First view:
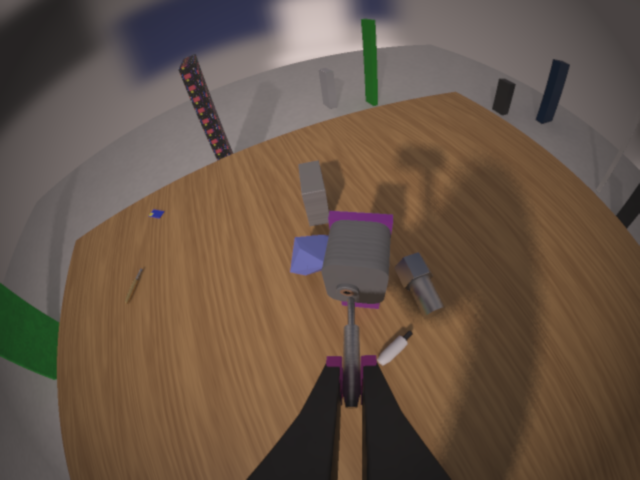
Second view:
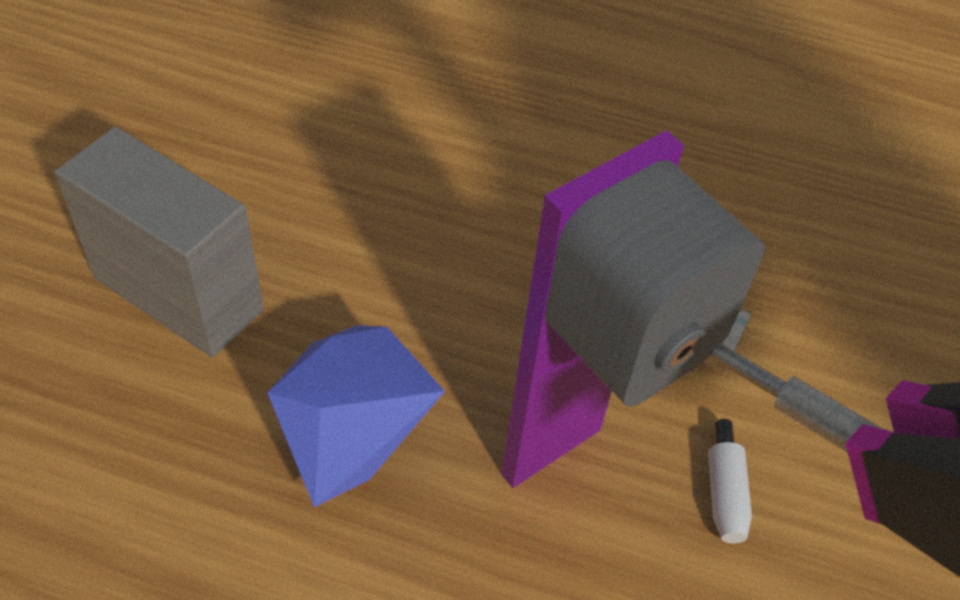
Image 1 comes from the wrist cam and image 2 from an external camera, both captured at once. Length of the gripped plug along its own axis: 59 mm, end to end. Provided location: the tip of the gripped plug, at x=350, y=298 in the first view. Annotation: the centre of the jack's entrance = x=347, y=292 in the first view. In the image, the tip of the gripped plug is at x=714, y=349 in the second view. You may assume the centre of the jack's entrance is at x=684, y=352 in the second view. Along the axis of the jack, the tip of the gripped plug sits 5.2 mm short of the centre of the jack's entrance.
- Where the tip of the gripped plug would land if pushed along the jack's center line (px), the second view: x=698, y=334
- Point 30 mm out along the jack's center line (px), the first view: x=338, y=343
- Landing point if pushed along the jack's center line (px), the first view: x=352, y=289
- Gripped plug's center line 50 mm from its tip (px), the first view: x=351, y=389
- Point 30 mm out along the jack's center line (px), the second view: x=781, y=449
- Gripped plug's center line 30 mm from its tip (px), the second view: x=835, y=422
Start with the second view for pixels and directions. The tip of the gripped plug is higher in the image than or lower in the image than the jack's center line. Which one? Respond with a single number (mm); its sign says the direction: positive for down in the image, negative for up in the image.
-5.1
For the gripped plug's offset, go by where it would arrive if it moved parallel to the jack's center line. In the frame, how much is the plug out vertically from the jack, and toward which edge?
5.1 mm, toward the top edge
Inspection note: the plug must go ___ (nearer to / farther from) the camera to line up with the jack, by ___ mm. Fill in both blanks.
Farther from, 2.3 mm
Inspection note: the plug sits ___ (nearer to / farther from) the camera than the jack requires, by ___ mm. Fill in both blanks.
Nearer to, 2.3 mm
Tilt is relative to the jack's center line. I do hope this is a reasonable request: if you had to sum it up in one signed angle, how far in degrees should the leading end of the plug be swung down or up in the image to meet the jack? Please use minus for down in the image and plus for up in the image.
+13°
